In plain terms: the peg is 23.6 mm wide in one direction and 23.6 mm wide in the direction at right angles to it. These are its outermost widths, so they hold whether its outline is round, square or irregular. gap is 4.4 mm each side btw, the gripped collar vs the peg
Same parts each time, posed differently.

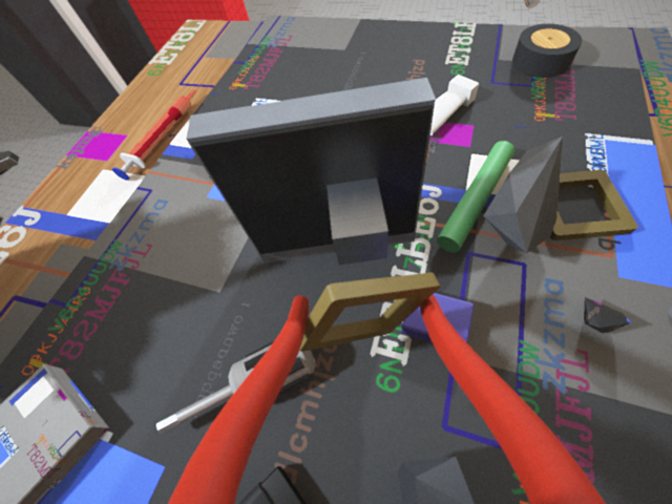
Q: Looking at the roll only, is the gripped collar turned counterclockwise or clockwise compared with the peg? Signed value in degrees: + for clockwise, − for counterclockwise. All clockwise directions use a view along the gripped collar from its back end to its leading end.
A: 26.4
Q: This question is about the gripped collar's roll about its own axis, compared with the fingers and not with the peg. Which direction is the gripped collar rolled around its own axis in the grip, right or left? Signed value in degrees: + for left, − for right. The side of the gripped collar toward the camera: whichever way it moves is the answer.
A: -21.6
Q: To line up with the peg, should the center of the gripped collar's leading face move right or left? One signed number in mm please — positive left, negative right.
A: -3.5
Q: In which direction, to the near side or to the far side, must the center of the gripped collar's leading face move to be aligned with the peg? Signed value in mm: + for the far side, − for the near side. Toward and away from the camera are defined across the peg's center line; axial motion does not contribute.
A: -2.6
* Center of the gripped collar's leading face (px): (362, 306)

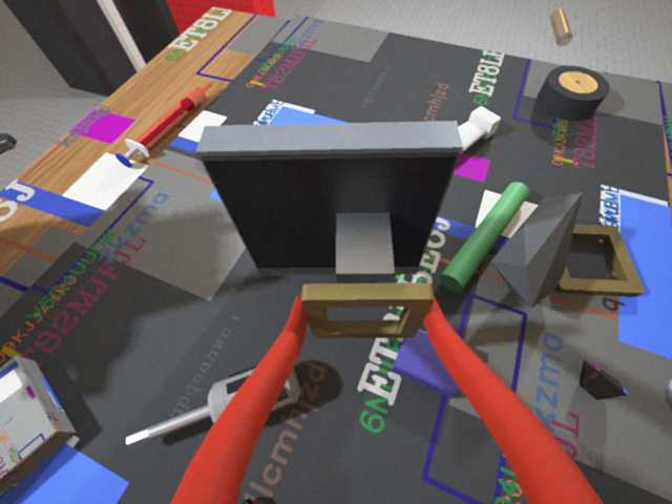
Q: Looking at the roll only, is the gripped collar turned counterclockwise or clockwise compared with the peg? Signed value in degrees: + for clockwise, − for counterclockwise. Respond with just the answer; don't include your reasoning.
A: 0.0
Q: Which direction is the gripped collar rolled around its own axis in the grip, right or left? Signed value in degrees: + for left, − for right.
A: 0.0
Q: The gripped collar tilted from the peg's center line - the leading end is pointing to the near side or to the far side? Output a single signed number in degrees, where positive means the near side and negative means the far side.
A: 0.0
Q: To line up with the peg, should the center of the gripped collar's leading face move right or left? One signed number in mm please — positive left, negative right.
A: 0.0
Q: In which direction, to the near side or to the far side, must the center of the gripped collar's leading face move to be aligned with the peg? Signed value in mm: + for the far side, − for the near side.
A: 0.0
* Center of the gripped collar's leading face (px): (364, 307)

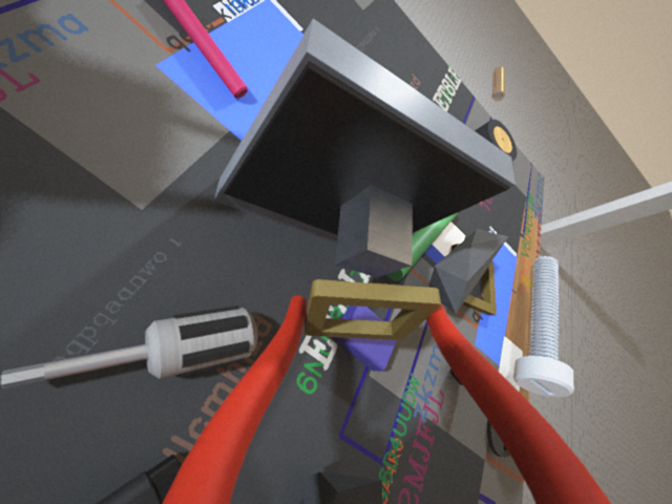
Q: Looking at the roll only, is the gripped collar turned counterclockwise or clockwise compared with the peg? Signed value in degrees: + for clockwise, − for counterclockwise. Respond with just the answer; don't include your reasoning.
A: -24.6
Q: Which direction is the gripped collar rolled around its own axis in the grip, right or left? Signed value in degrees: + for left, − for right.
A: -10.5
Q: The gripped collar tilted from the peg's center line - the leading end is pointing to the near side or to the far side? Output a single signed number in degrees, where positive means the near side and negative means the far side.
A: -7.3
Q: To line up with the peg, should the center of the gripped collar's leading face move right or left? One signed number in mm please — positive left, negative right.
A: -2.3
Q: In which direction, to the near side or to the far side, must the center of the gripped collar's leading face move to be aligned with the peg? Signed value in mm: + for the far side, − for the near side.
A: -2.0
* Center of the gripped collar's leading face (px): (364, 307)

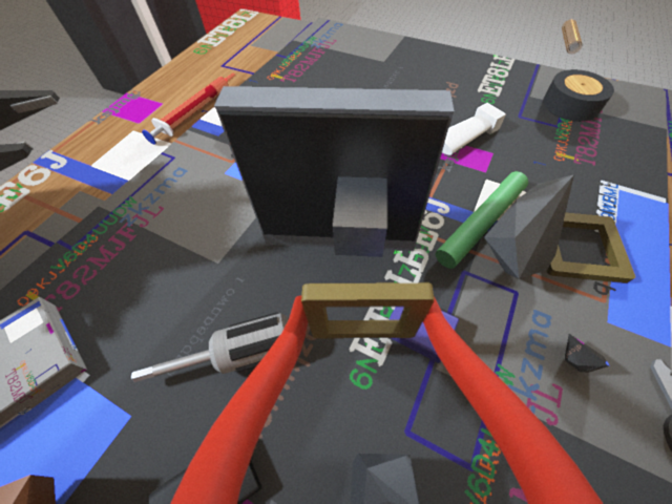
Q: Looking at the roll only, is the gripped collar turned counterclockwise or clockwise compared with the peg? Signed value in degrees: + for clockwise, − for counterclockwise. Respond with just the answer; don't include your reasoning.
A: 0.0
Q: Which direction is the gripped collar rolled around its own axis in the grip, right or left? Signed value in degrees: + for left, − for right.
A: 0.0
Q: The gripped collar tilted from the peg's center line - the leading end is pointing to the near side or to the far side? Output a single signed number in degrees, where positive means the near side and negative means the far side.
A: 2.3
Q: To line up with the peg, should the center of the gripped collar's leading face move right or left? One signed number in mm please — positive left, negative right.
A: 3.8
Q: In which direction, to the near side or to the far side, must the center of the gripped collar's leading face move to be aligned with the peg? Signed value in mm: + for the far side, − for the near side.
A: -1.5
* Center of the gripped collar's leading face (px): (364, 307)
